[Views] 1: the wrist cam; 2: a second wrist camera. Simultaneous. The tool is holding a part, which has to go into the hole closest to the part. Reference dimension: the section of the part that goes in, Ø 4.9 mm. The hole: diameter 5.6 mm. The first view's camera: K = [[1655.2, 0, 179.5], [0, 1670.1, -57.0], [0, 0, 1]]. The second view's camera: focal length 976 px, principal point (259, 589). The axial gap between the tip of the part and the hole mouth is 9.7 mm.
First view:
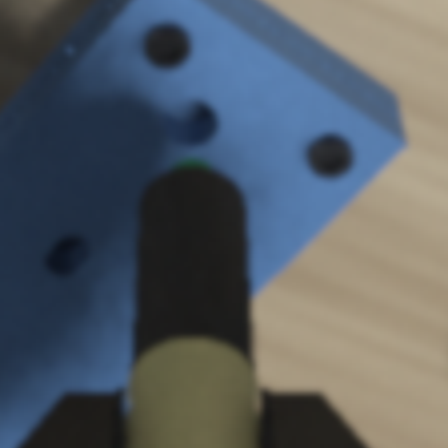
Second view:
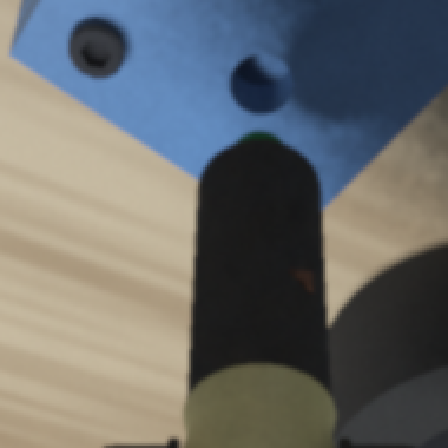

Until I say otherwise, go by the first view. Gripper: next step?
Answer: It's lined up and straight, so push it straight in.
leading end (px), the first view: (192, 178)
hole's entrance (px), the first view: (191, 123)
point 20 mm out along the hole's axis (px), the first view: (191, 249)
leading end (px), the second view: (259, 156)
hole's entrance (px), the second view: (261, 85)
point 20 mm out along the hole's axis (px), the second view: (261, 237)
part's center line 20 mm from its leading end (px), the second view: (259, 329)
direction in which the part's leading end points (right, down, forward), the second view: [0.00, -0.86, 0.51]
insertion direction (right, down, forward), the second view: [0.00, -0.86, 0.51]
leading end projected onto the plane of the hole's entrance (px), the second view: (259, 87)
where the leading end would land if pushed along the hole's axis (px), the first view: (192, 121)
